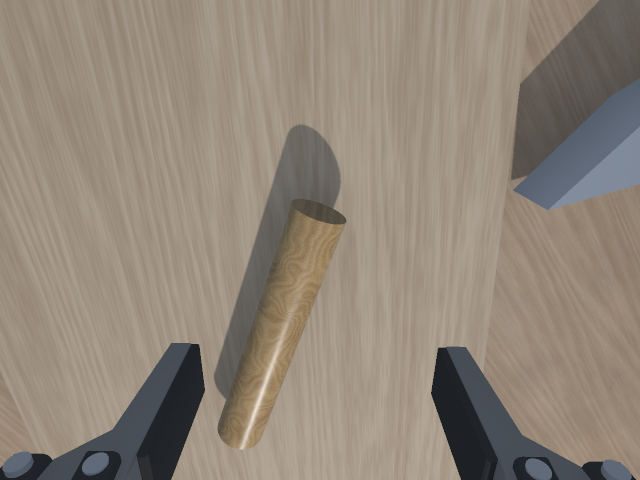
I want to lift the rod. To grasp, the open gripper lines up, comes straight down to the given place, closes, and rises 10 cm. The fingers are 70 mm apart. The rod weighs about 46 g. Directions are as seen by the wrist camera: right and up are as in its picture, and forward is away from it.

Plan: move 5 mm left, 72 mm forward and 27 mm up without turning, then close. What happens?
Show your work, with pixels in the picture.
Open fingertips: [237, 263] and [381, 265]
Their height above the table: 11 mm
Way in: clear.
The fingers overlap it by 16 mm from their tips.
Width at the pads: 34 mm
Once gripped, the pads press on it head-on.
Weight: about 46 g
Center of mass: [274, 333], 41 mm horizontally from the middle of where it's gripped
The pads can hold that.
Answer: It's held firmly, and lifts cleanly.
